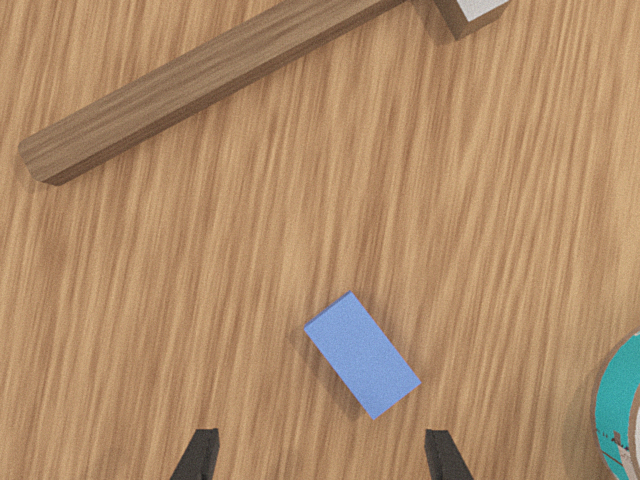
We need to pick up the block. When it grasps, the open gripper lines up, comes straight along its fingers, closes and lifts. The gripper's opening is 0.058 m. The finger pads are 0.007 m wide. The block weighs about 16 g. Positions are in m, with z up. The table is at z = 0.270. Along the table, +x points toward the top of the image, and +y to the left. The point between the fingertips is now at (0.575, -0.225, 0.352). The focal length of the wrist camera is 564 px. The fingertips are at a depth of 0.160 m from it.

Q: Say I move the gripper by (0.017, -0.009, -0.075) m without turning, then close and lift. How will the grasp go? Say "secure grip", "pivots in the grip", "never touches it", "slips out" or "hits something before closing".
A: secure grip

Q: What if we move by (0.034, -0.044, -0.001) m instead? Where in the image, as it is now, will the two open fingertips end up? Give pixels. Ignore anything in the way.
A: (374, 314) and (577, 315)

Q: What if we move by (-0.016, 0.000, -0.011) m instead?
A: (225, 476) and (418, 477)

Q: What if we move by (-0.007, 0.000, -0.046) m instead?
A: (242, 416) and (401, 417)

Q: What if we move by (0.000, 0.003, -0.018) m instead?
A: (219, 418) and (404, 419)

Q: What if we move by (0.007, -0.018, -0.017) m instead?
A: (288, 396) and (473, 397)

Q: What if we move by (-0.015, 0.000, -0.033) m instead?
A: (237, 448) and (407, 449)

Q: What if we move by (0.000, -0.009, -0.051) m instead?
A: (268, 393) and (424, 394)
